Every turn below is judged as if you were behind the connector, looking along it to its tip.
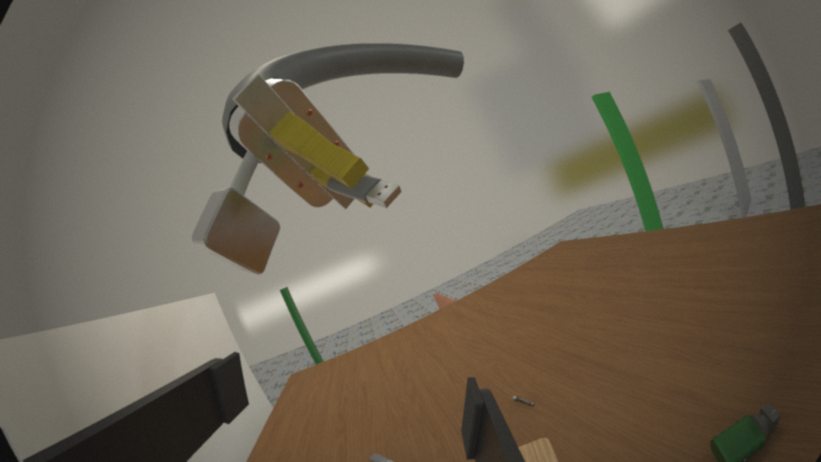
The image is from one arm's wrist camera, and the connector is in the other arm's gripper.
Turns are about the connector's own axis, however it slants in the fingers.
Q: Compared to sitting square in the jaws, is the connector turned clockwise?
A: no
